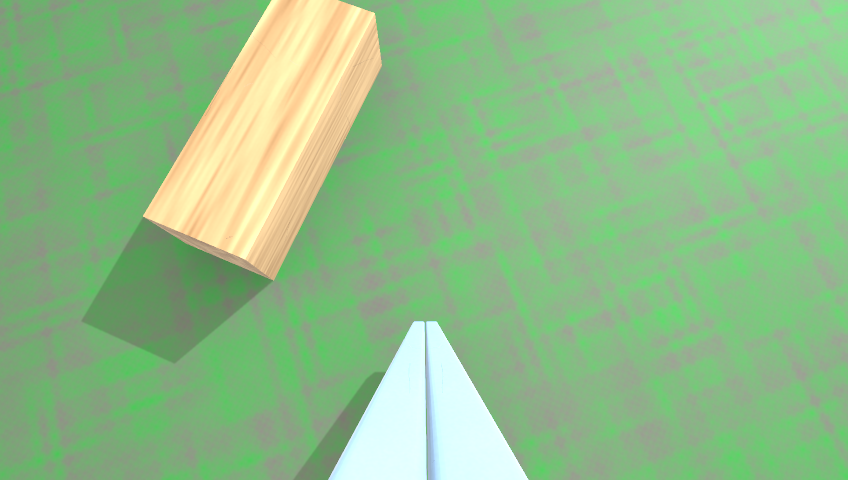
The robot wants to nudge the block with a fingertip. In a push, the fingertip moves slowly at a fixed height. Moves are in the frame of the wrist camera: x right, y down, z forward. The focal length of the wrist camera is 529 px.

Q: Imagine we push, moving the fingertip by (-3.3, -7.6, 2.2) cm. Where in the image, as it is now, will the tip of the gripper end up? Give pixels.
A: (315, 73)

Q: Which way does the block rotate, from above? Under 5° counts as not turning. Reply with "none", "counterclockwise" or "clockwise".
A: counterclockwise
